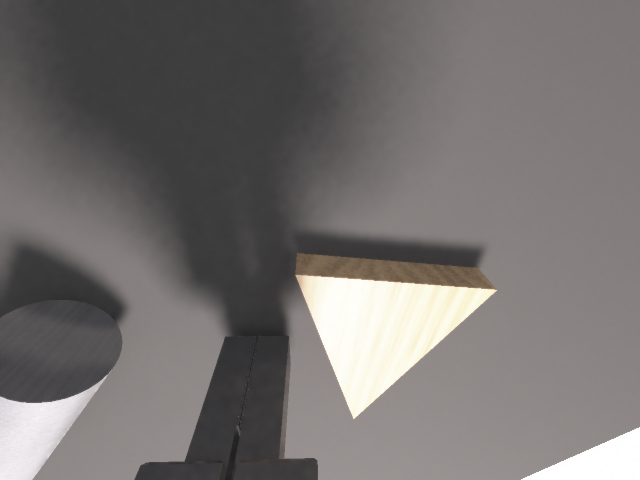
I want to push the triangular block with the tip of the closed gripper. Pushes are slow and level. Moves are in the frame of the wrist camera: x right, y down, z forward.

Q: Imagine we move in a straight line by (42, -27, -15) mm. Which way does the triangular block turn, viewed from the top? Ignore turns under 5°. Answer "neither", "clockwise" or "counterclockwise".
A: clockwise
